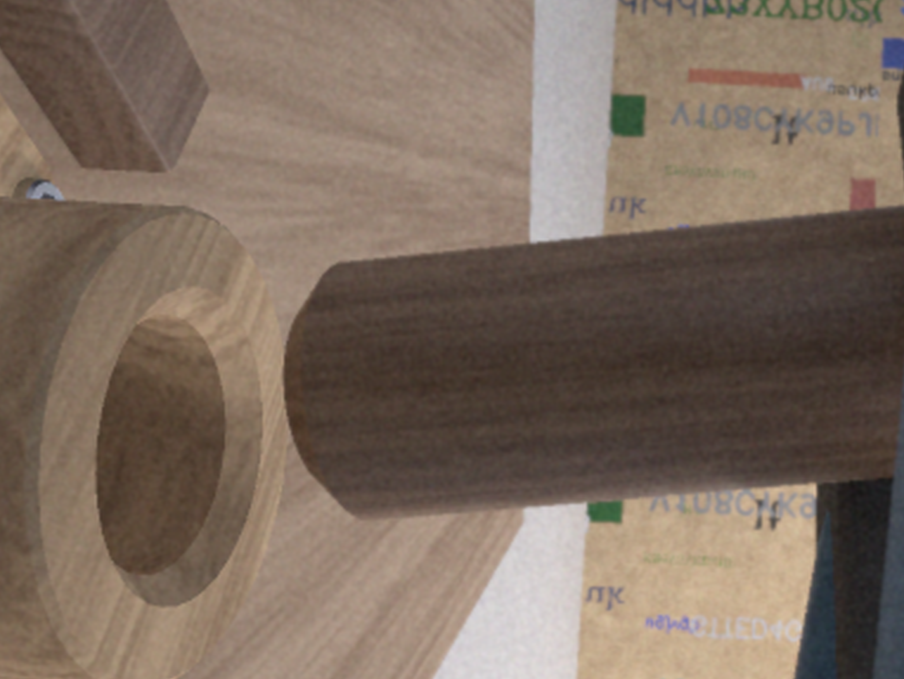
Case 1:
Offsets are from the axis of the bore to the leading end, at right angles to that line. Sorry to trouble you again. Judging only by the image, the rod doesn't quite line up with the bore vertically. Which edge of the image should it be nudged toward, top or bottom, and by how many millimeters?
Bottom, 3.5 mm

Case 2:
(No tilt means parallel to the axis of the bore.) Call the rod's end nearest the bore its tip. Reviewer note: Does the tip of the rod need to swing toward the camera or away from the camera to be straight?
The tip needs to swing 5° toward the camera.

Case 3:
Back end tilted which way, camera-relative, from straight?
Toward the camera.

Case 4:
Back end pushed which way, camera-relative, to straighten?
Away from the camera.

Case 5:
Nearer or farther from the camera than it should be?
nearer

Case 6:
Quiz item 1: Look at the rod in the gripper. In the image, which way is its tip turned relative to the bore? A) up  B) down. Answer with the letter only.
B

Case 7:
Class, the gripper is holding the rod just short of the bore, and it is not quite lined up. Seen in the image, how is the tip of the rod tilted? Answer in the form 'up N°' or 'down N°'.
down 8°
